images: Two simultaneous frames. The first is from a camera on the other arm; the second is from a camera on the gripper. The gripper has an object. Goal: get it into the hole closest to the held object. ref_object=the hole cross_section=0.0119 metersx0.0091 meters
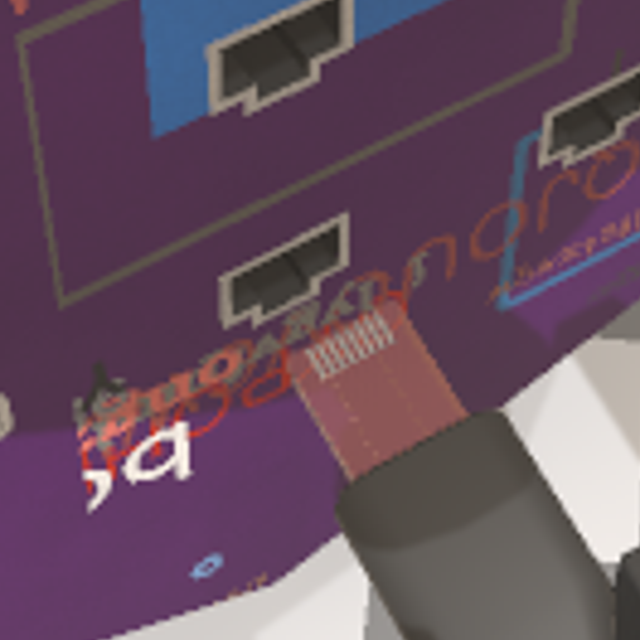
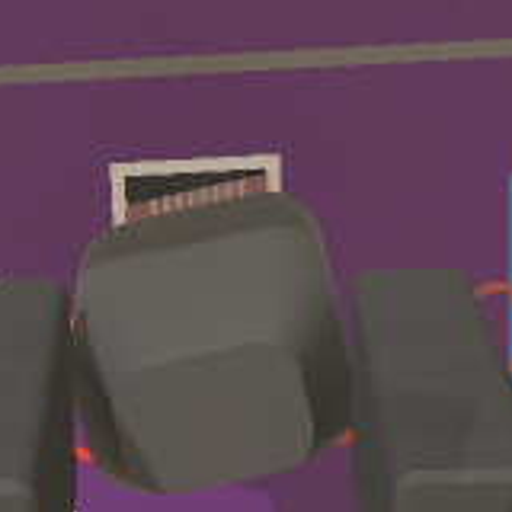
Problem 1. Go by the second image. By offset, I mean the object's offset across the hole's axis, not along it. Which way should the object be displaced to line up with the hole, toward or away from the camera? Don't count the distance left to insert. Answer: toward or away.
away

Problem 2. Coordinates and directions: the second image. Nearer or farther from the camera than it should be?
nearer

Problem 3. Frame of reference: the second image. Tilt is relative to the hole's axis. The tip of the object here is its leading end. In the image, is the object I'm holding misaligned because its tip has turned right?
Yes

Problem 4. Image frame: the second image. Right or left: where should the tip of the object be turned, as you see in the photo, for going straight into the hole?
left

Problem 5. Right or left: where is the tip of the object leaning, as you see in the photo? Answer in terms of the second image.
right

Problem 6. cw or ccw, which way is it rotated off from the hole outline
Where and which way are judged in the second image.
ccw
